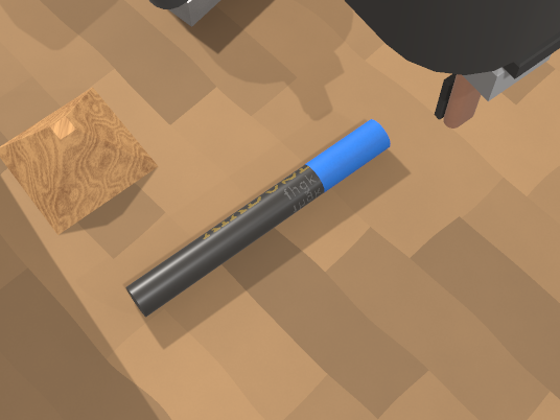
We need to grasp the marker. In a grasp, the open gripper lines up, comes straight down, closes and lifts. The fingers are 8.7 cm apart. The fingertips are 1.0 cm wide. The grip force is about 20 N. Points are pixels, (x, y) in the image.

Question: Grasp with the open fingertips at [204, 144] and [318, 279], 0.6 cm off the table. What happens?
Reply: It's held firmly, and lifts cleanly.
